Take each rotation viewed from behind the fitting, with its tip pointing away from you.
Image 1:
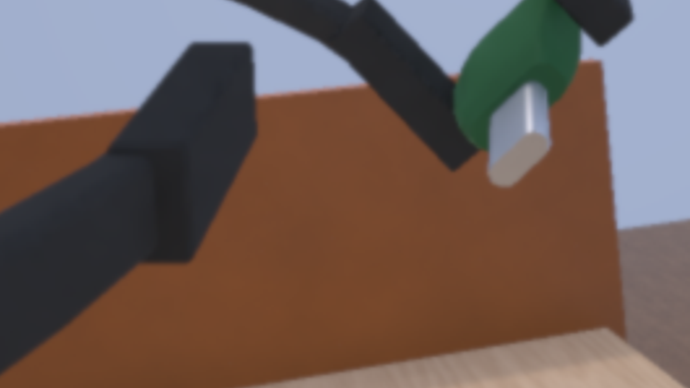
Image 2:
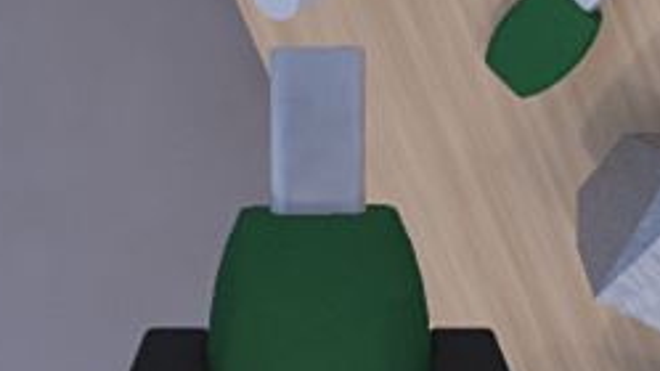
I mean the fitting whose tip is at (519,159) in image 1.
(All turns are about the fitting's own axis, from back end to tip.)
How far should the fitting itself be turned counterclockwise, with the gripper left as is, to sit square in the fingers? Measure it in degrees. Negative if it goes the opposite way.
3
